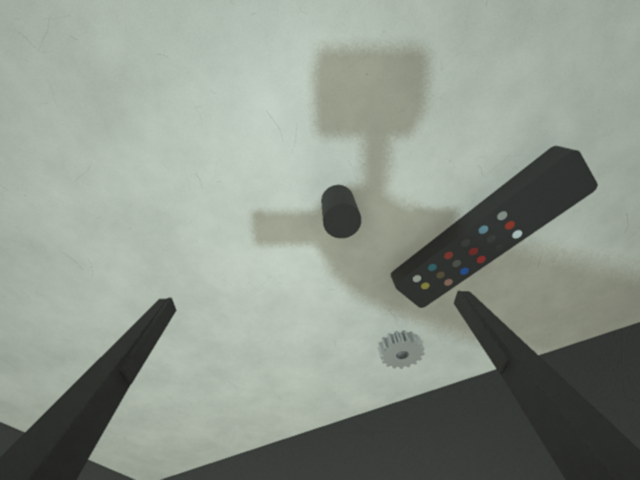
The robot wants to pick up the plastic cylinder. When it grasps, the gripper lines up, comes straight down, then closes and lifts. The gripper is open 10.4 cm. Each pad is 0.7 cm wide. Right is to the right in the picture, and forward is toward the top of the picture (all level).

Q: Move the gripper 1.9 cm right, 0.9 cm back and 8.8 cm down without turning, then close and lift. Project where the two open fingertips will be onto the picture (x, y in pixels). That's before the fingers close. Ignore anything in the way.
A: (265, 220) and (418, 217)

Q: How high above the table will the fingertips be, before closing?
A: 3.4 cm

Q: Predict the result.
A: It's held firmly, and lifts cleanly.
